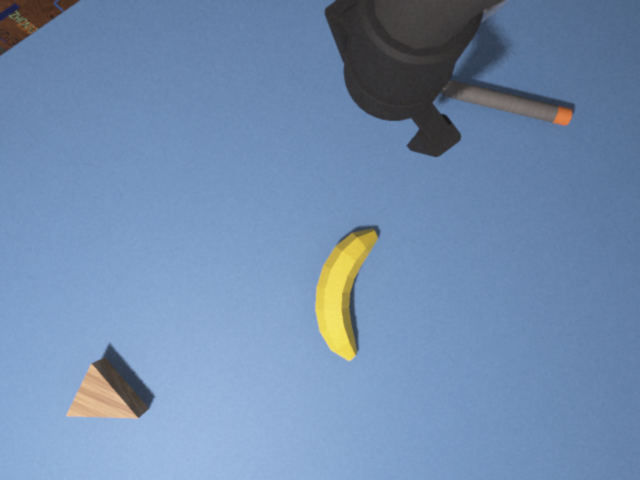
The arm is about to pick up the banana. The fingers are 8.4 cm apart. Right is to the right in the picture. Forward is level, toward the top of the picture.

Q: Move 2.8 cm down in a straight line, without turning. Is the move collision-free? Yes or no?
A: Yes
